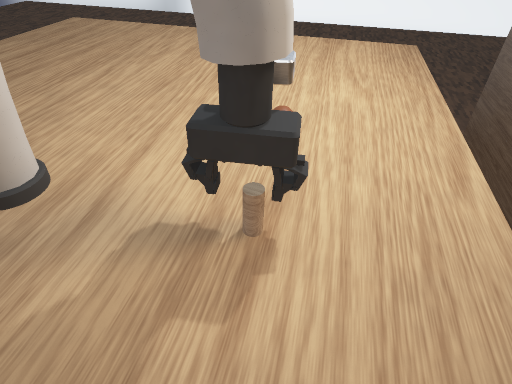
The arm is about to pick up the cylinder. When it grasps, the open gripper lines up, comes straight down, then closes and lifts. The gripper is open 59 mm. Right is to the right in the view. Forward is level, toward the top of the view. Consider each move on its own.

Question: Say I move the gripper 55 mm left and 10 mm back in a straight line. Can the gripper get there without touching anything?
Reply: No.

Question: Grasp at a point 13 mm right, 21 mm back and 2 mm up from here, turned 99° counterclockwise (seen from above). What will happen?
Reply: It's held firmly, and lifts cleanly.
